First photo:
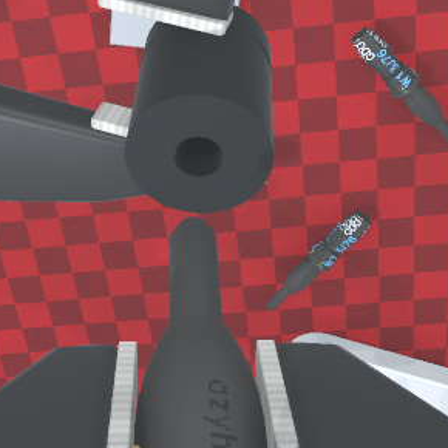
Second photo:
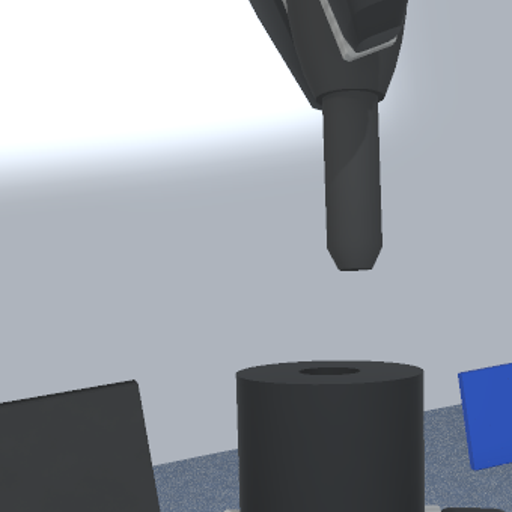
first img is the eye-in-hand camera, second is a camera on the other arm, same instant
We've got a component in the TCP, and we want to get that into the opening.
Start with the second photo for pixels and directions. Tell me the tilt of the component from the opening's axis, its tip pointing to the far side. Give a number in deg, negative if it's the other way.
-4.7
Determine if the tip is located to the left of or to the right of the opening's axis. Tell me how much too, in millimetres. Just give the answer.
Right, 2.5 mm
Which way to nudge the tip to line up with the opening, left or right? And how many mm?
Left, 2.5 mm
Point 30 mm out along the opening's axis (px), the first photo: (180, 366)
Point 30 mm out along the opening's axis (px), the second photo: (323, 31)
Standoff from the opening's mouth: 9.2 mm
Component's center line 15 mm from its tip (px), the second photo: (350, 102)
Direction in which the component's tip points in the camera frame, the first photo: [-0.01, -0.61, 0.79]
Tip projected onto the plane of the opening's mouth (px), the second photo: (356, 370)
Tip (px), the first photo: (192, 227)
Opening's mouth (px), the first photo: (198, 157)
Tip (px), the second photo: (355, 269)
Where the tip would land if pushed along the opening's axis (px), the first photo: (197, 174)
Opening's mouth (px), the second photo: (329, 371)
